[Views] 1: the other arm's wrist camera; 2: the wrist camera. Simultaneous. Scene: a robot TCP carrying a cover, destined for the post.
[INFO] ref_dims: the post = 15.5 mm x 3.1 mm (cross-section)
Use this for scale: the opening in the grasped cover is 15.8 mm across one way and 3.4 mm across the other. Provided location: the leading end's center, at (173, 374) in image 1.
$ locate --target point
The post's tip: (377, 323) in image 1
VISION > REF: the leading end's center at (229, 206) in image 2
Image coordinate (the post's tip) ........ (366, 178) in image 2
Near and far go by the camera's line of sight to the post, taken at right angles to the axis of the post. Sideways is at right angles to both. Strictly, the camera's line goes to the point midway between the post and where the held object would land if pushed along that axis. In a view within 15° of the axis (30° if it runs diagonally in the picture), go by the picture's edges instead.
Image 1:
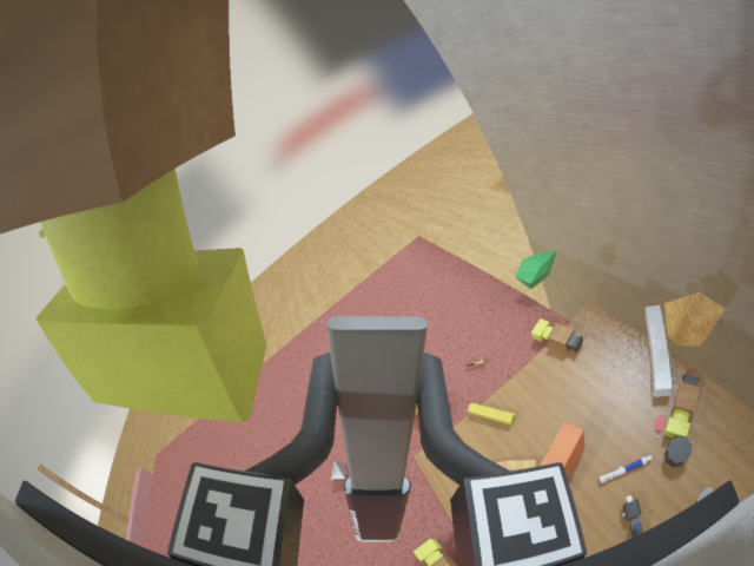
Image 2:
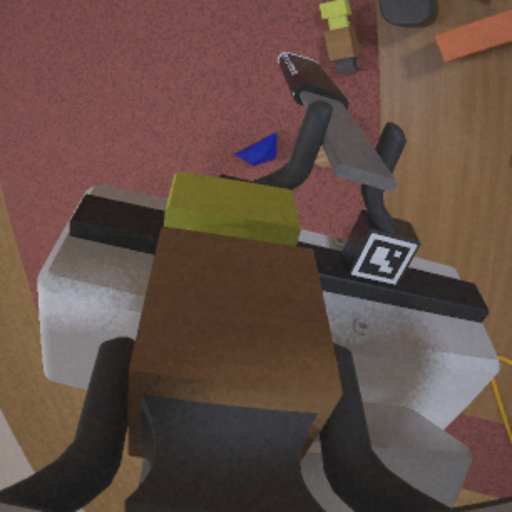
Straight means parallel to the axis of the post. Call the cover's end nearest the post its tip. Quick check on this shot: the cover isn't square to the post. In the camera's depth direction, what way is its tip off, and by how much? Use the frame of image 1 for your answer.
Away from the camera, 2.2°
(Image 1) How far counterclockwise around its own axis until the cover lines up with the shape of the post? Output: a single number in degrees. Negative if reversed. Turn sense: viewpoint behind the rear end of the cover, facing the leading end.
-3.9
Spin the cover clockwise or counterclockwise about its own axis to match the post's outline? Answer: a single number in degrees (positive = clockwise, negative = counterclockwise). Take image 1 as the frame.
3.9
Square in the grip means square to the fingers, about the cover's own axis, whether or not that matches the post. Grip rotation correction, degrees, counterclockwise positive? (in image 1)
+8.6°
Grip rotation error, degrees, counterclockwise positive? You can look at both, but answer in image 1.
-8.6°
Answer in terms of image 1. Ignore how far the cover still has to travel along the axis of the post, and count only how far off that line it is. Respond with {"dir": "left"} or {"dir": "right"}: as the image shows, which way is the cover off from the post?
{"dir": "left"}
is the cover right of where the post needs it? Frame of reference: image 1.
no
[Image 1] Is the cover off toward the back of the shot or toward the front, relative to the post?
Toward the front
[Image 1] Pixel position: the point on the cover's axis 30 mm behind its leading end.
(86, 149)
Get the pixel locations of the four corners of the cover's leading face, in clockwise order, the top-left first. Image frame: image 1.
(126, 338), (268, 342), (250, 423), (90, 402)
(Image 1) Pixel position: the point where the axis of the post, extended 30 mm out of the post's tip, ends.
(377, 111)
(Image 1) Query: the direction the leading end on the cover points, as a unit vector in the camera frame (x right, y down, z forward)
[-0.02, 0.81, 0.58]
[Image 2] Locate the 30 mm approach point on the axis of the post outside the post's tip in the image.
(406, 255)
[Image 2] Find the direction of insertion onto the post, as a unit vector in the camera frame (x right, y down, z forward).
[0.04, -0.55, 0.83]
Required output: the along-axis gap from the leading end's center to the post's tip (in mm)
2 mm
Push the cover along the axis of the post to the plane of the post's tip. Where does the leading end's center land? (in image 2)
(229, 202)
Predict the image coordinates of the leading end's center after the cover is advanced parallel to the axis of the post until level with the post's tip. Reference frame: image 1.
(178, 382)
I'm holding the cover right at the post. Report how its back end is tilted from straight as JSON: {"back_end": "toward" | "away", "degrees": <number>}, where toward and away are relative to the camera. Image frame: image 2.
{"back_end": "away", "degrees": 2.3}
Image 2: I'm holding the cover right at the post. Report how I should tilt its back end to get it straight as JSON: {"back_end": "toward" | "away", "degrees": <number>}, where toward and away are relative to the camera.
{"back_end": "toward", "degrees": 2.3}
